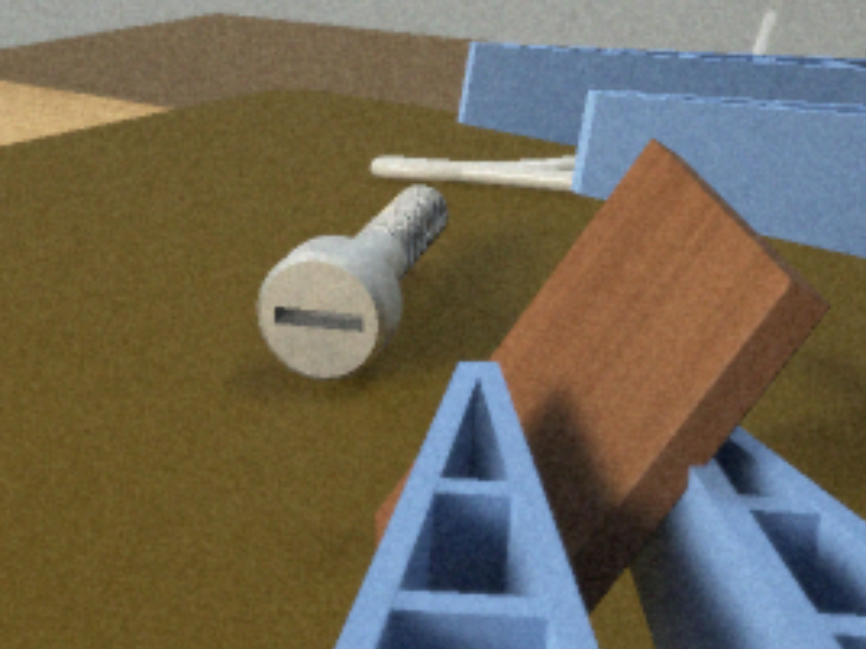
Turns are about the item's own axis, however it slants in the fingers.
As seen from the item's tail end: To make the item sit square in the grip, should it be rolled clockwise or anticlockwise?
anticlockwise
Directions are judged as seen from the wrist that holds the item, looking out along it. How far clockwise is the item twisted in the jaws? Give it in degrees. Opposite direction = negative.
30
